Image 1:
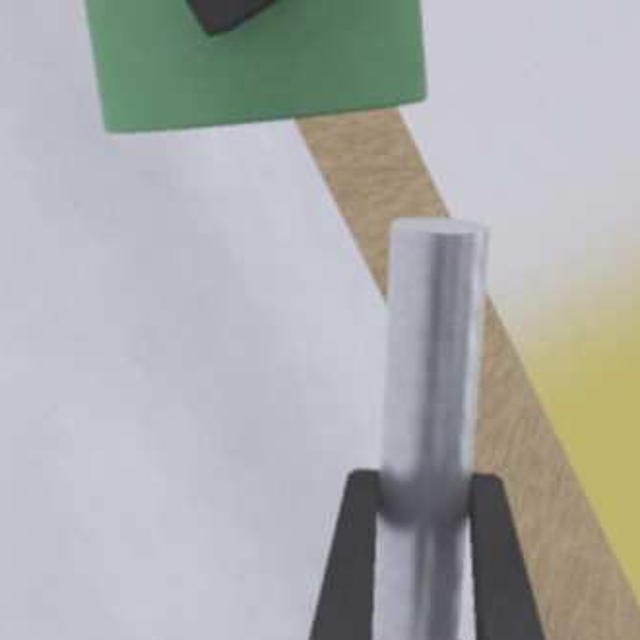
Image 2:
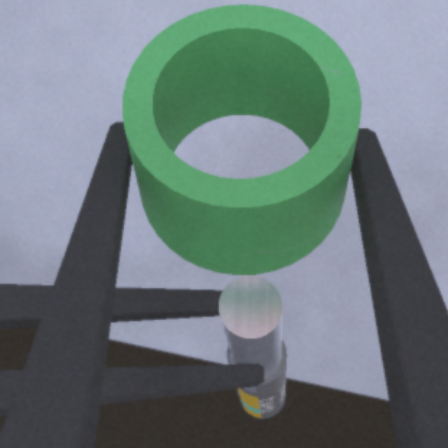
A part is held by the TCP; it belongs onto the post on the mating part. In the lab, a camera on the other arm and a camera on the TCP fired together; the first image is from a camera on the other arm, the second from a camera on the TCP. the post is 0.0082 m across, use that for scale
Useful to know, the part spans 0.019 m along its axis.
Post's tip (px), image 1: (440, 225)
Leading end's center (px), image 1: (267, 116)
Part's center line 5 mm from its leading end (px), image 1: (259, 50)
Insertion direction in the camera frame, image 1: [-0.04, 0.93, 0.37]
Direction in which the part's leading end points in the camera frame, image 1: [0.09, 0.94, 0.34]
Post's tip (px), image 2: (250, 306)
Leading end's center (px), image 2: (241, 180)
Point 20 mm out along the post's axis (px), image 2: (245, 269)
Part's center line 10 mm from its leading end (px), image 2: (240, 141)
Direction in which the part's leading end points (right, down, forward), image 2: [0.09, 0.48, 0.87]
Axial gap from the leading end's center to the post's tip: 8 mm
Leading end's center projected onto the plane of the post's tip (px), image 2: (243, 199)
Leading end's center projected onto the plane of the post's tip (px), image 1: (265, 218)
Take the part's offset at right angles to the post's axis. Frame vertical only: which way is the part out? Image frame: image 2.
Toward the top
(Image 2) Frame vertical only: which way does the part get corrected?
Toward the bottom
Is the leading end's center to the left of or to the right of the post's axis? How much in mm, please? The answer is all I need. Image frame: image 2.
0 mm
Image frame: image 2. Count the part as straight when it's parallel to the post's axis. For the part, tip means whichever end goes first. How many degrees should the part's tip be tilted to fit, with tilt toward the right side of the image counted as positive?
2°
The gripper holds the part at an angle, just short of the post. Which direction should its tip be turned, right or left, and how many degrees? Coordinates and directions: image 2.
Right, 2 degrees
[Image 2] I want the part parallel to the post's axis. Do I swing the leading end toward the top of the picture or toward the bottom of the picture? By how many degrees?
8 degrees up
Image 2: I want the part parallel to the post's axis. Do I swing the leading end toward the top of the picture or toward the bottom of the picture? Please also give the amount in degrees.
8 degrees up
